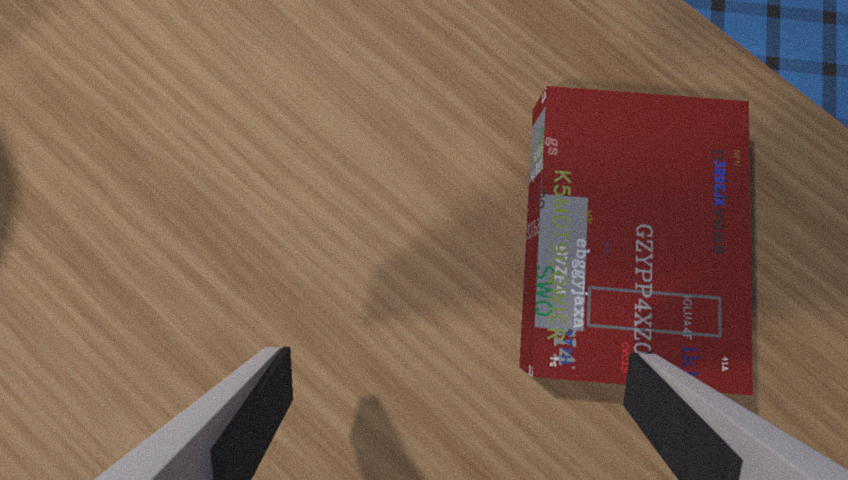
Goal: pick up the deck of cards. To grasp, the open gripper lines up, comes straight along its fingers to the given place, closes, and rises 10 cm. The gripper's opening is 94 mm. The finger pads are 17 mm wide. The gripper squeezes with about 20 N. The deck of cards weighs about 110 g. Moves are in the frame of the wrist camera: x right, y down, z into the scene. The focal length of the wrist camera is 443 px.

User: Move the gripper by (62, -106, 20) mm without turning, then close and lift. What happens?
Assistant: The fingers miss it, and close on air.

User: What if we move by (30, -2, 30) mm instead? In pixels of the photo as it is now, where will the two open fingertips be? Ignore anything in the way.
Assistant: (403, 340) and (671, 345)

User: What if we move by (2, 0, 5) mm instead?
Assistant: (304, 367) and (623, 373)
